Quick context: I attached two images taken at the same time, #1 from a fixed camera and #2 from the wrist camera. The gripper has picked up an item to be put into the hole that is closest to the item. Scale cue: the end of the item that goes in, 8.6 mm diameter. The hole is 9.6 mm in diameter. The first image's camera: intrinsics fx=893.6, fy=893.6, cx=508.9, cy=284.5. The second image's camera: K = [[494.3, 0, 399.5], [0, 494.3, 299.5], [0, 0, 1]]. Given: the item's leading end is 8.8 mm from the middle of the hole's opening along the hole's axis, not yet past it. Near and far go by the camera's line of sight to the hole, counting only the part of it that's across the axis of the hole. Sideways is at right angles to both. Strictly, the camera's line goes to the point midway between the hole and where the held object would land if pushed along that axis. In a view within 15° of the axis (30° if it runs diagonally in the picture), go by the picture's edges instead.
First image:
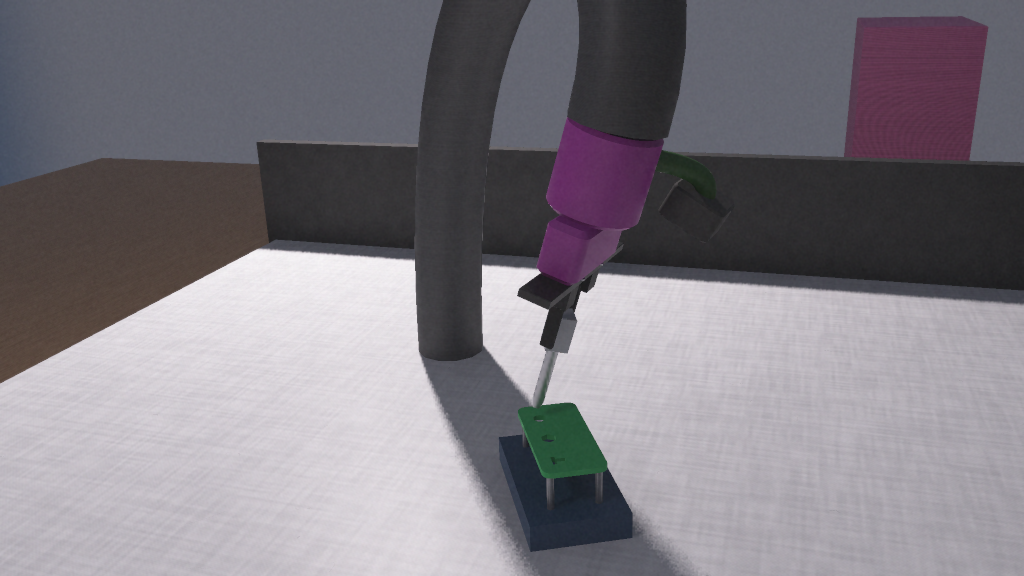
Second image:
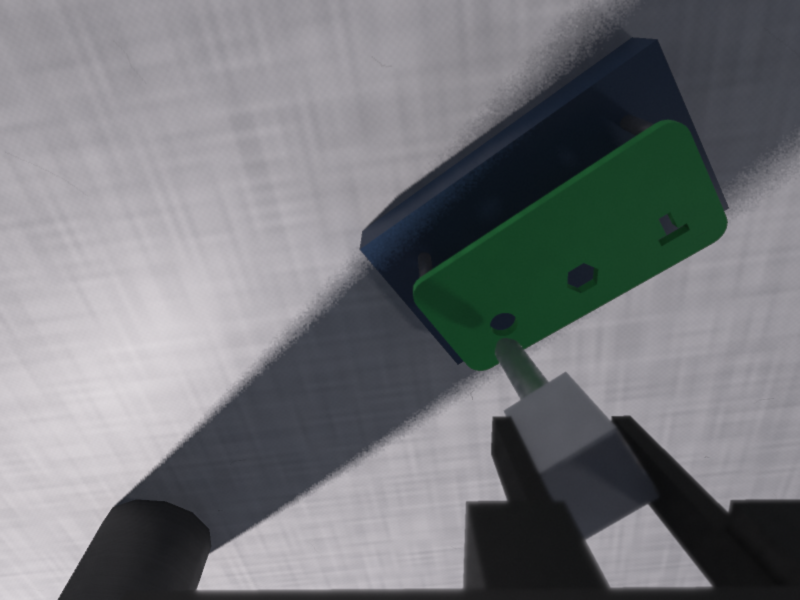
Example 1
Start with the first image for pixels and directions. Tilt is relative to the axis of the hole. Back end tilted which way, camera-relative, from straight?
Toward the camera.

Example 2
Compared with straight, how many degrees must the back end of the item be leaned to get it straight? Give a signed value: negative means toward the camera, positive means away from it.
+7°

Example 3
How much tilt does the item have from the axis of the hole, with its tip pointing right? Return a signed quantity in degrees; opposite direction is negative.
-15

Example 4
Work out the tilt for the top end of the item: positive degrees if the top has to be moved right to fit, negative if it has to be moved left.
-15°

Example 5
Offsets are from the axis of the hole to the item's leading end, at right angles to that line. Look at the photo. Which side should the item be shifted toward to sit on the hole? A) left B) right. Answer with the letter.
B

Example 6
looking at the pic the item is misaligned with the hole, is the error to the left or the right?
to the left

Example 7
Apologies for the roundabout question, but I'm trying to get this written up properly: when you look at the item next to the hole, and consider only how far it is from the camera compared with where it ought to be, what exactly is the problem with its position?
It's too far from the camera

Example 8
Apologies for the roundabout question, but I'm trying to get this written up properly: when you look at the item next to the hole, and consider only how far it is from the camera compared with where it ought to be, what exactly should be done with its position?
Move it closer to the camera

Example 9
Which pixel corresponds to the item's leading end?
[536, 406]

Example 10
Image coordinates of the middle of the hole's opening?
[539, 418]

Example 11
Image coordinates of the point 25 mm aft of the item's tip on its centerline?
[544, 377]

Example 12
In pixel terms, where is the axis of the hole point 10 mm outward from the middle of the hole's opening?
[539, 405]

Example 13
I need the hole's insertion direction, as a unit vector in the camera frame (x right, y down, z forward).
[0.03, 0.94, 0.33]

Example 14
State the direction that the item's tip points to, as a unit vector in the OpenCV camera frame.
[-0.23, 0.87, 0.44]

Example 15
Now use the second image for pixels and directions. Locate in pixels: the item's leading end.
[504, 346]

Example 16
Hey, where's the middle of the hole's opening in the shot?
[503, 324]

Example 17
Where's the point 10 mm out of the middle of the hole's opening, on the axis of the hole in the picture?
[509, 341]

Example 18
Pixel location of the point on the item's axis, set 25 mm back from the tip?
[523, 374]

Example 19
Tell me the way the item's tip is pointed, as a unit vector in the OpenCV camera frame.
[-0.01, -0.23, 0.97]

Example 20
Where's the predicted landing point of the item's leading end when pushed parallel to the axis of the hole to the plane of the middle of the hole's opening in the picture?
[499, 331]

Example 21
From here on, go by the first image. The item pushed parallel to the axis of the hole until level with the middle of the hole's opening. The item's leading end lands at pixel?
[536, 416]
